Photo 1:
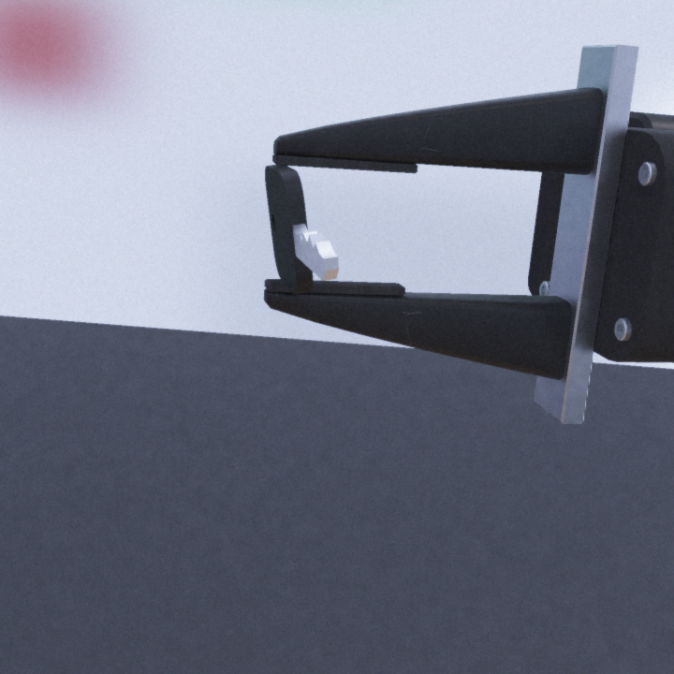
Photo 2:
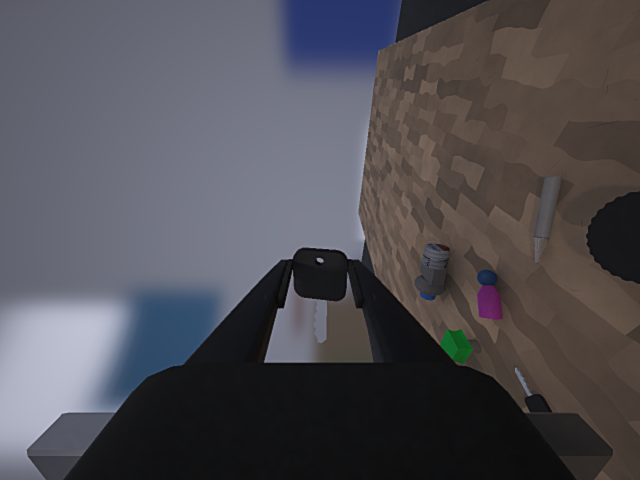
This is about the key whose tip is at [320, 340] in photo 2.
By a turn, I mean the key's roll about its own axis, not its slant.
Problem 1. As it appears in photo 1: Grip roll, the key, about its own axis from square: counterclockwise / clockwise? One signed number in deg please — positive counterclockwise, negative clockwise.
11
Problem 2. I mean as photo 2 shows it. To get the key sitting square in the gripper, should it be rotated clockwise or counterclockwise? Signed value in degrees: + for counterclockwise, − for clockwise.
11
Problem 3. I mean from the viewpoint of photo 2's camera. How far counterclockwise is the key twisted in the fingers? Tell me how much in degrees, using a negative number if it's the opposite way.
-11
